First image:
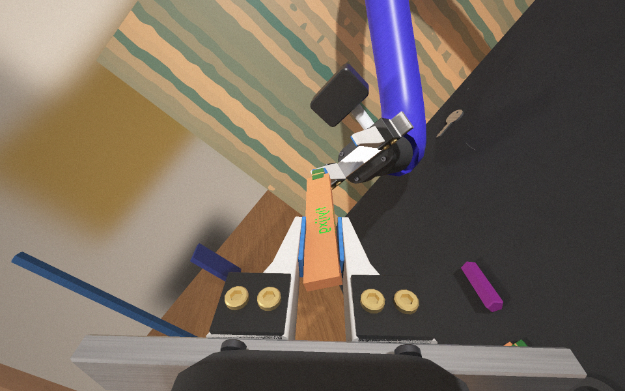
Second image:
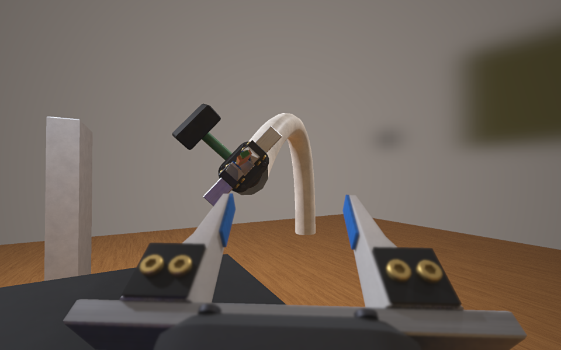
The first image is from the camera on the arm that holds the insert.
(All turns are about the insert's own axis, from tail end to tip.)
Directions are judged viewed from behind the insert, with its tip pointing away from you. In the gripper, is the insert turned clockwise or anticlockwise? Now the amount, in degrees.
Anticlockwise, 15.7 degrees
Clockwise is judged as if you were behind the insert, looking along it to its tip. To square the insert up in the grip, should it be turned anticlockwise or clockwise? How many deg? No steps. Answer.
Clockwise, 15.7 degrees
